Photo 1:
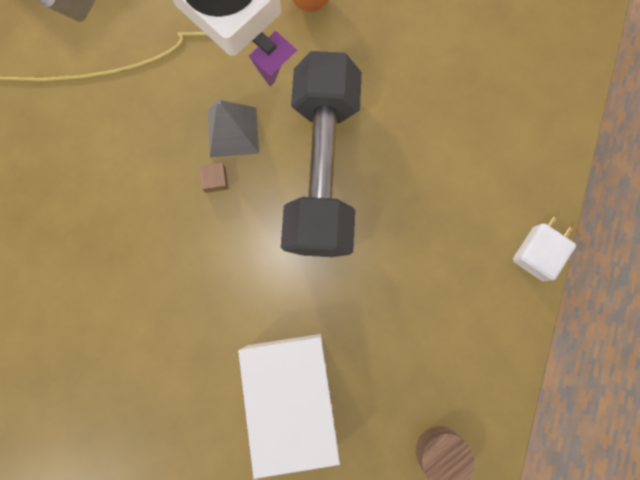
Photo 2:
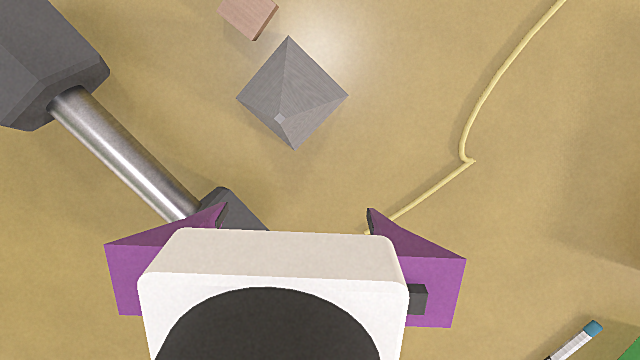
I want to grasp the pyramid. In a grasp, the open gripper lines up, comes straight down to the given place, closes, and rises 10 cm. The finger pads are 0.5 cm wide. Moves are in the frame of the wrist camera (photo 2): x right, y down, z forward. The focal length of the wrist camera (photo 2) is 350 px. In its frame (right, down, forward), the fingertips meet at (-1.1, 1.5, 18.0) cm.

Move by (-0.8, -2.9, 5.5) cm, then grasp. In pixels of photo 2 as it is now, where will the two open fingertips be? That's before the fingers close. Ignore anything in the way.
(238, 157) and (343, 161)

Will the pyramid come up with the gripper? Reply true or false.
false

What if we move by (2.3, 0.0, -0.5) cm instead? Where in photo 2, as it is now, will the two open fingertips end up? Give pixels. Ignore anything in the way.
(271, 207) and (413, 212)

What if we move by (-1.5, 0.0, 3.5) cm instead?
(218, 202) and (334, 206)
